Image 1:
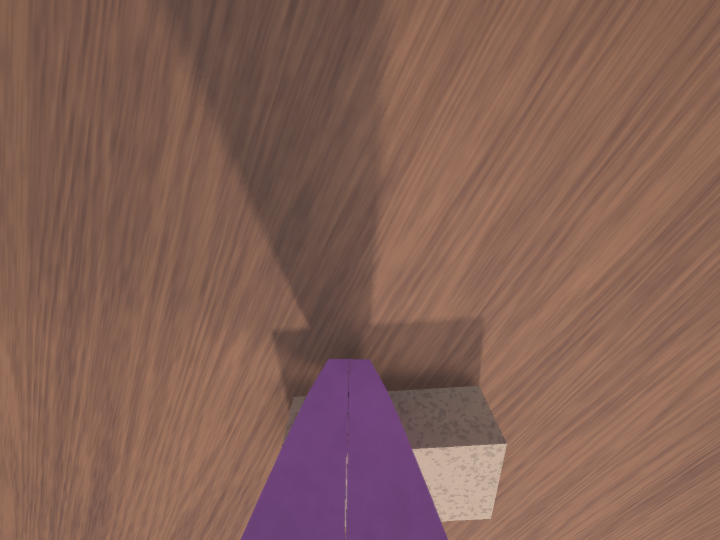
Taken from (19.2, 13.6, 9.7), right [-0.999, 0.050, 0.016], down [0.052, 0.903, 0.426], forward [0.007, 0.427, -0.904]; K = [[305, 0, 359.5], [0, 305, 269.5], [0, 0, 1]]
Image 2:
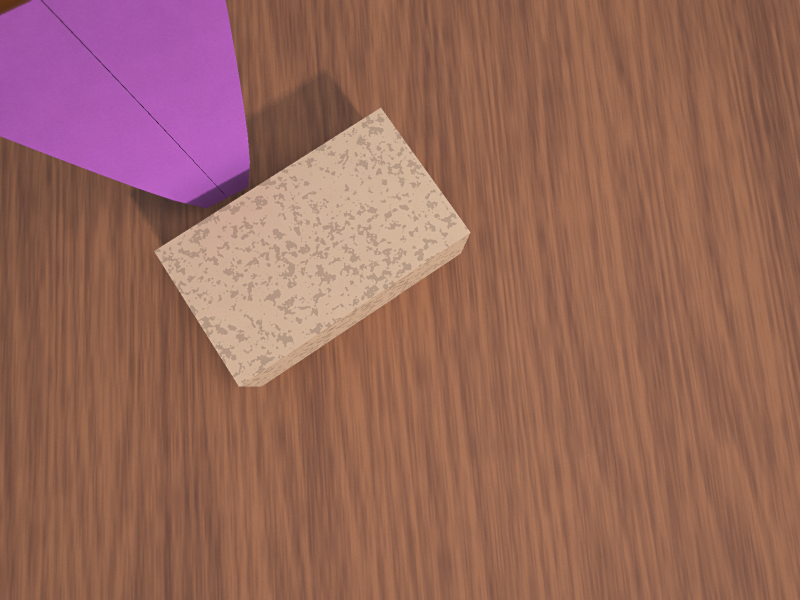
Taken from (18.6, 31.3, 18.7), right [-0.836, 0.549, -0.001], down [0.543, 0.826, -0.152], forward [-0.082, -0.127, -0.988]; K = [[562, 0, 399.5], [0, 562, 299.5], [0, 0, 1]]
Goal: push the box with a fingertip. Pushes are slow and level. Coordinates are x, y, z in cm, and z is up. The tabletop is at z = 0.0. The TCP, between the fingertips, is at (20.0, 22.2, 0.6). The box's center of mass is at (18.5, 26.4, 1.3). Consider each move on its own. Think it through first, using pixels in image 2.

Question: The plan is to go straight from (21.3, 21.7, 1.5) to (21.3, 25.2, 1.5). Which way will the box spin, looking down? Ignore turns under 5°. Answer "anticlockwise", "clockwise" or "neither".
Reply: Center of mass: (319, 252)
Path: (165, 180) to (220, 268)
Looking along the push, its line passes 2.9 cm right of the center of mass.
Pushing on the right turns it counterclockwise.
Answer: anticlockwise

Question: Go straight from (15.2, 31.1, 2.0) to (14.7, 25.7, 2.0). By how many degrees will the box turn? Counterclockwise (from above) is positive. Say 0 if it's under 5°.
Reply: Center of mass: (319, 252)
Path: (491, 318) to (406, 163)
Looking along the push, its line passes 3.7 cm right of the center of mass.
Pushing on the right turns it counterclockwise.
Answer: 37

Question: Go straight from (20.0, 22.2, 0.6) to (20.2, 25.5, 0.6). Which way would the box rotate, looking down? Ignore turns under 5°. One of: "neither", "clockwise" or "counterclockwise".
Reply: Center of mass: (319, 252)
Path: (219, 180) to (262, 264)
Looking along the push, its line passes 1.8 cm right of the center of mass.
Pushing on the right turns it counterclockwise.
Answer: counterclockwise
